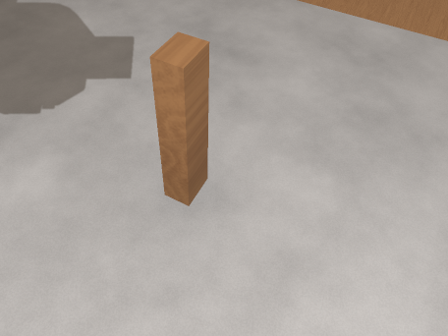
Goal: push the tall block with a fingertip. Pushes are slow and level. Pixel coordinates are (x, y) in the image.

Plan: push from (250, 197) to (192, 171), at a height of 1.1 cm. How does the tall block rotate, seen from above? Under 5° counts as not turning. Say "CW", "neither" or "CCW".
CCW
